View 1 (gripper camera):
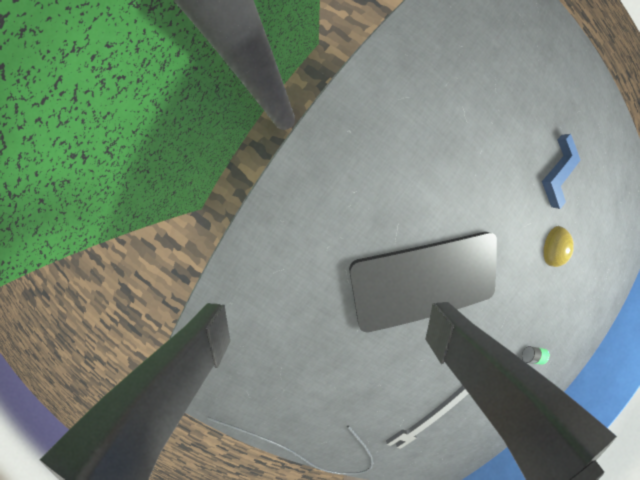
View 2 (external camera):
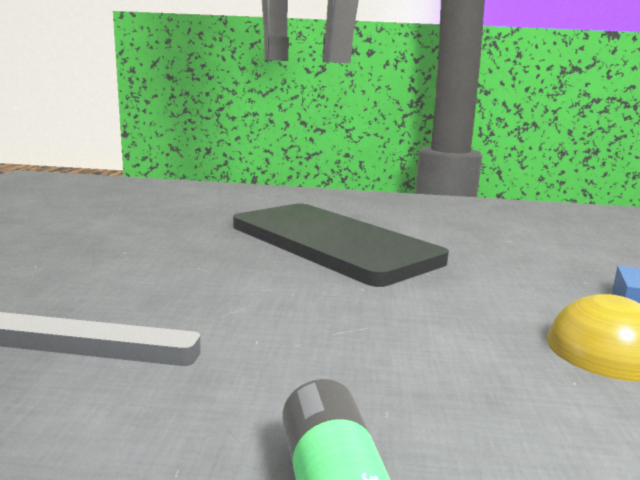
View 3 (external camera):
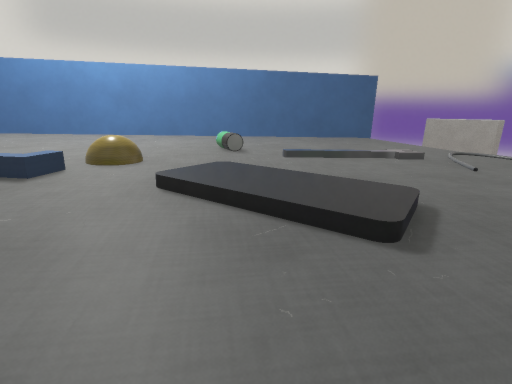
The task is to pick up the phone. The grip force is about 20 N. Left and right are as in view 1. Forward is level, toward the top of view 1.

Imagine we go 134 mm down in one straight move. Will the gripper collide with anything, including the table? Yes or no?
Yes
